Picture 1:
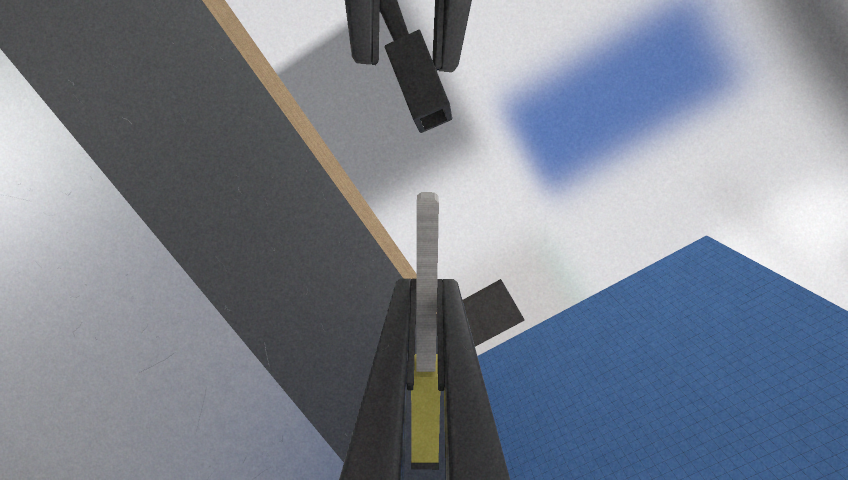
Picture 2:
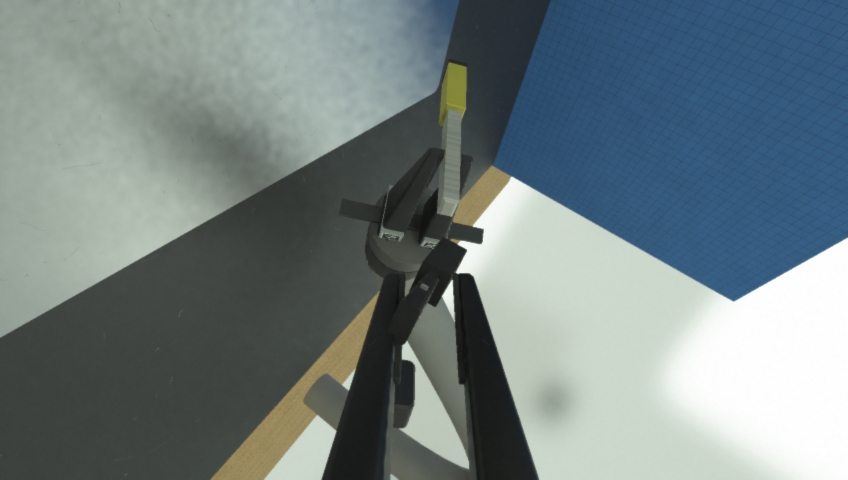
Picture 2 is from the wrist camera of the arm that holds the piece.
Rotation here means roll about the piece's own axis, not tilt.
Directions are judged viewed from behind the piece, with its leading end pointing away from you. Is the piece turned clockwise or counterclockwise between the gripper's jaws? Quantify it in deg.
Clockwise, 23°
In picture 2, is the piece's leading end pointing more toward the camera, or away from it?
Away
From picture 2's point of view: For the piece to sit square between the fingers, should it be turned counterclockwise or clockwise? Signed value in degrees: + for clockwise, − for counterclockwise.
-23
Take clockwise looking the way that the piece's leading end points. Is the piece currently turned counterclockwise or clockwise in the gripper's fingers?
Clockwise
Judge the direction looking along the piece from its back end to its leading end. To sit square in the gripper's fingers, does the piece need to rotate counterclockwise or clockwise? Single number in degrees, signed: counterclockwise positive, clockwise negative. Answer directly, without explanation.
23
